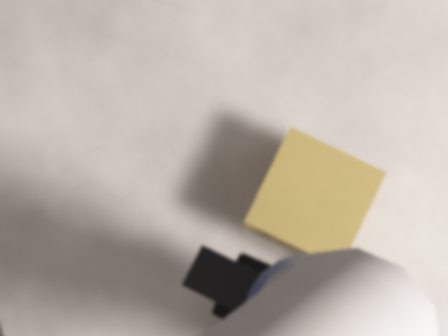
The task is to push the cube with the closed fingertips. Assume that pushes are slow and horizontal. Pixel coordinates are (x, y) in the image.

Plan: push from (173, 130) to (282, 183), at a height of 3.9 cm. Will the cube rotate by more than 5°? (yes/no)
no
